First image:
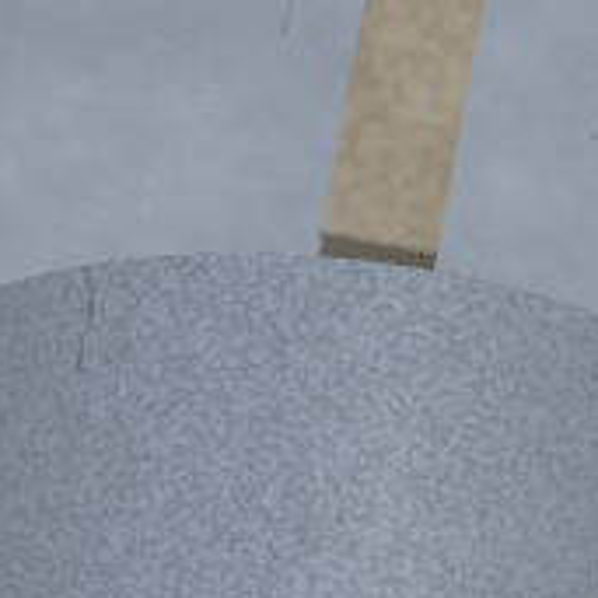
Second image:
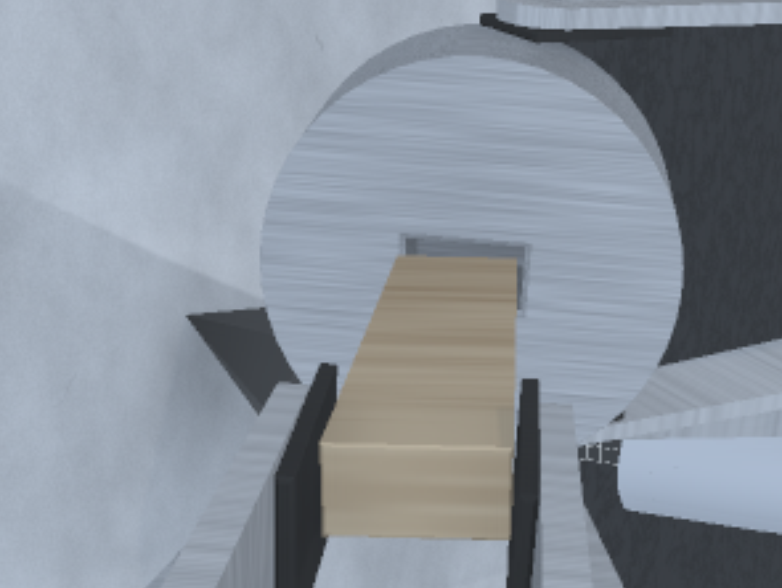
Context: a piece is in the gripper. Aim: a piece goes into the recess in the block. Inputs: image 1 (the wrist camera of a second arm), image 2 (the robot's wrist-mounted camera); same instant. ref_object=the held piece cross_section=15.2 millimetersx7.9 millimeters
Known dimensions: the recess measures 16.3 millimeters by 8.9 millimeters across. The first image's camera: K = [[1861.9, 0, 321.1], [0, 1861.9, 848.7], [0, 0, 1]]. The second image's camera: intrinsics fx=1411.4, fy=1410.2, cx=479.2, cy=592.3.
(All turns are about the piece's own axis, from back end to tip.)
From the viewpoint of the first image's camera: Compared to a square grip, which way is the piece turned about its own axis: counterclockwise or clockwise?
clockwise
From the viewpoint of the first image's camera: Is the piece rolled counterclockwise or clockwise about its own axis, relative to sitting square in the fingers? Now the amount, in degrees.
clockwise, 3°
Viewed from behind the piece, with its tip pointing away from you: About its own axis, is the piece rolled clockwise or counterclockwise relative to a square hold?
counterclockwise
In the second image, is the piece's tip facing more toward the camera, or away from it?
away
